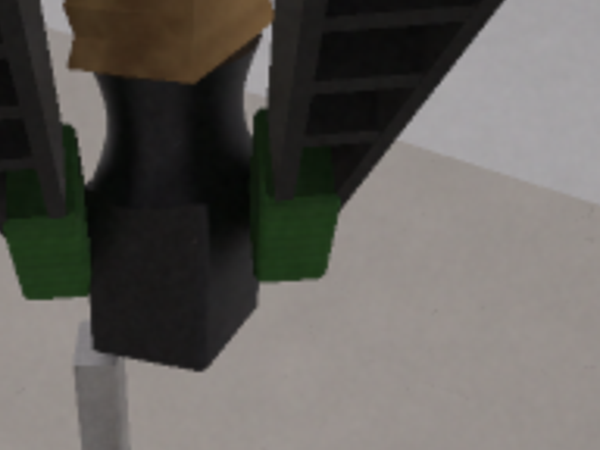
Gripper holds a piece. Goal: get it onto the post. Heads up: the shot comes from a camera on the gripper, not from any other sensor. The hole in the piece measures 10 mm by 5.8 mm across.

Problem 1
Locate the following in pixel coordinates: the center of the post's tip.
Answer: (98, 342)

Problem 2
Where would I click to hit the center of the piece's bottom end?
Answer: (177, 327)

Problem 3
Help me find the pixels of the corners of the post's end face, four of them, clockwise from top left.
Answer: (80, 320), (123, 319), (116, 366), (71, 366)

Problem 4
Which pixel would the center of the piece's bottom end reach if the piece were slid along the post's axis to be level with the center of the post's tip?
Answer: (177, 337)

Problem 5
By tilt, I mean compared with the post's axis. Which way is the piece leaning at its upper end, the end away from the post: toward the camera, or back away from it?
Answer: Back away from it

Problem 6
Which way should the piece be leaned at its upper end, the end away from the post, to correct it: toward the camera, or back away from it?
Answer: Toward the camera

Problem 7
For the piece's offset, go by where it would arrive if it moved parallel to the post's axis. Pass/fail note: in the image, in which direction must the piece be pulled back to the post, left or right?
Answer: Left

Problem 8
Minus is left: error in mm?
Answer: 9 mm

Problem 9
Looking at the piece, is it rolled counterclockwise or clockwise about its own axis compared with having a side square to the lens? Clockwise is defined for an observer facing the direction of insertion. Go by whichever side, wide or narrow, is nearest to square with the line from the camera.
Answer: clockwise

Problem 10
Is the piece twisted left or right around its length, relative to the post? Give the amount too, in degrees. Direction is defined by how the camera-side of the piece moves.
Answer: 20° left

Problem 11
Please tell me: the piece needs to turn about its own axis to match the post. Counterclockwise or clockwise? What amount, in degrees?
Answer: 20° counterclockwise

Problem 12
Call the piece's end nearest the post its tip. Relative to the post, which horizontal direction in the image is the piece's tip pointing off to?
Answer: Left

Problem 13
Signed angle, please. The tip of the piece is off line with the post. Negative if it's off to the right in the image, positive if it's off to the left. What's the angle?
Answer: 2°

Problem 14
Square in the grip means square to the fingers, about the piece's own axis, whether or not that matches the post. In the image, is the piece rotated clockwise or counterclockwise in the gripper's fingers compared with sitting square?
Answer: clockwise

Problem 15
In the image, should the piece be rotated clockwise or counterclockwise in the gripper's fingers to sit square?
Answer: counterclockwise
